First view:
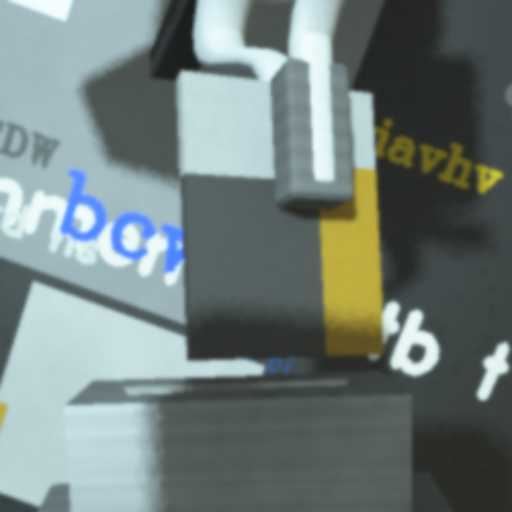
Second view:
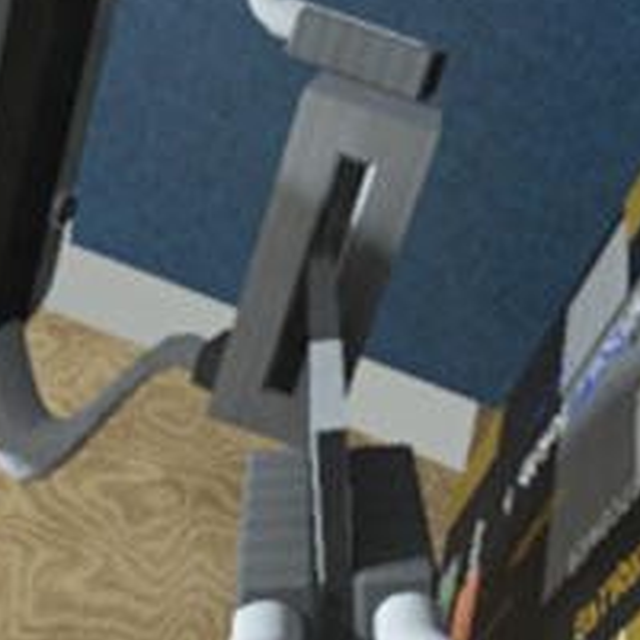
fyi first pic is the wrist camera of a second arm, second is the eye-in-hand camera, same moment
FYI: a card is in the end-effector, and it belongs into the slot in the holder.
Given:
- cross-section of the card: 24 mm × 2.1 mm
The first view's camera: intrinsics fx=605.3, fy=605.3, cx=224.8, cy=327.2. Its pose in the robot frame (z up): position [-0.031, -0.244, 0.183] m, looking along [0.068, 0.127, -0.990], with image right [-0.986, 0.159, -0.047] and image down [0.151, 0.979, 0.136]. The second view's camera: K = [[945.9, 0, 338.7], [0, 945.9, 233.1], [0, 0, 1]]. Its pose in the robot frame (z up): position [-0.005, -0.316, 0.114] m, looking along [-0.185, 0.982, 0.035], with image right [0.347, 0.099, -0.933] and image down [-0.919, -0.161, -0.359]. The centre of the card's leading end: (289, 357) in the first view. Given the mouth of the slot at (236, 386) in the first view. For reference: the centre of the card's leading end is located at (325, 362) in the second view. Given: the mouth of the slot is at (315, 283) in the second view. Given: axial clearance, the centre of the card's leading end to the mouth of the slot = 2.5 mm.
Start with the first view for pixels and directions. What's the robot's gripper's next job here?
Tilt the card's back end 9 degrees toward the camera, pivoting on its leading end. Roll it 20 degrees clockwise, as seen from its back end. Shift the card 6 mm left and 4 mm toward the camera. Then push it straight in.
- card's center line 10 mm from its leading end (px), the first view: (285, 271)
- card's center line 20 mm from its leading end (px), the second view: (331, 485)
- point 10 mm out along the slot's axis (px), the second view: (298, 322)
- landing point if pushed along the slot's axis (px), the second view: (329, 352)
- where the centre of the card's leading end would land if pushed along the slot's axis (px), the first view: (290, 378)
